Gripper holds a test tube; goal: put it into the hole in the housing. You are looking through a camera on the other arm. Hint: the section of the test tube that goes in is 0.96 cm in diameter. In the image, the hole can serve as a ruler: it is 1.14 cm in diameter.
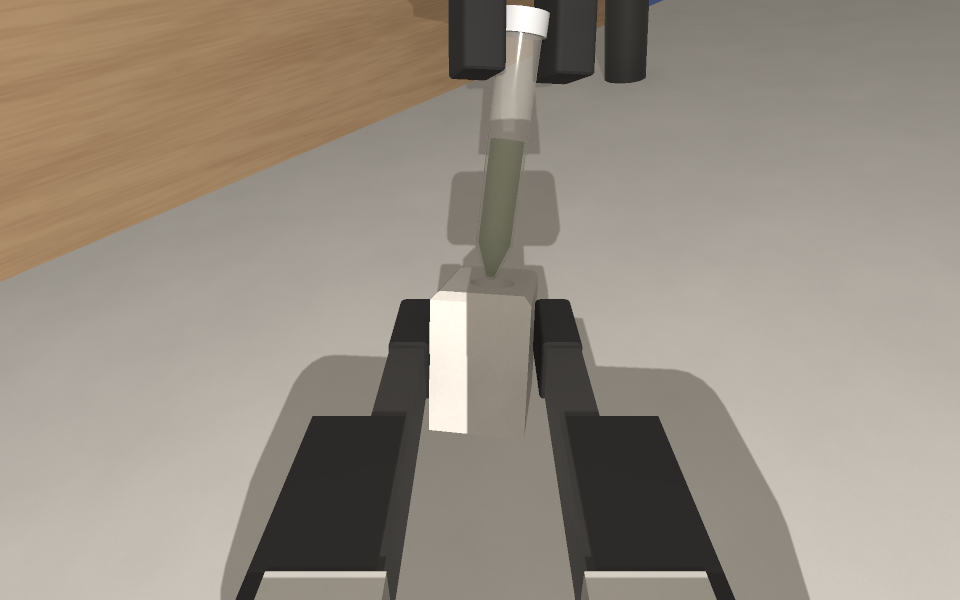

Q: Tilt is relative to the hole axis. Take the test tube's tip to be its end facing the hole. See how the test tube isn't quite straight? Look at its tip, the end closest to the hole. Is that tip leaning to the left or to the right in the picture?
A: Left
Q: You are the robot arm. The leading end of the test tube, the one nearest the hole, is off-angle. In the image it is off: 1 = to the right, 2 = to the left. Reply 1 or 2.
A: 2
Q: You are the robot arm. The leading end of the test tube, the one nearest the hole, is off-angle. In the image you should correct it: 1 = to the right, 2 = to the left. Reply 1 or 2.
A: 1
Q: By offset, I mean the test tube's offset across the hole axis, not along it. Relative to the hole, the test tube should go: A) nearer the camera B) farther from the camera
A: A
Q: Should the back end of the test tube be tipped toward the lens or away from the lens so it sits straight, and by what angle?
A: Away from the lens, 4°
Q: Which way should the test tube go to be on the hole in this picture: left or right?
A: right
